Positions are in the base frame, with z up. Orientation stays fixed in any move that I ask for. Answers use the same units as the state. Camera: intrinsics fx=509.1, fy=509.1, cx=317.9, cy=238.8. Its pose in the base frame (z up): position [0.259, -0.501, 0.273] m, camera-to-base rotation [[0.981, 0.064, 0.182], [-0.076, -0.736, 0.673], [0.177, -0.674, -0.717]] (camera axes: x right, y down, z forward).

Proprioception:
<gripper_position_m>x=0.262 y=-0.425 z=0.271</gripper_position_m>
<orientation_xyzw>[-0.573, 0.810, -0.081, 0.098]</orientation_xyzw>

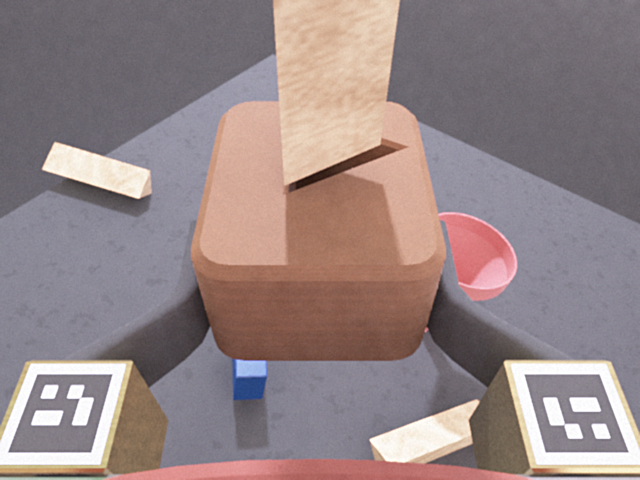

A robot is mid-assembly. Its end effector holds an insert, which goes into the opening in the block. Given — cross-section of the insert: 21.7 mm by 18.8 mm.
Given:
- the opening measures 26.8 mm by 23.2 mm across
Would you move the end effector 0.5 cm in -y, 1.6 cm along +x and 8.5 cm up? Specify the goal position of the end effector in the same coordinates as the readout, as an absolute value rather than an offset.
x=0.278 y=-0.430 z=0.356
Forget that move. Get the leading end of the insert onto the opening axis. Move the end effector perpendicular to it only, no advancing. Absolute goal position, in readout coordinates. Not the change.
x=0.265 y=-0.419 z=0.271
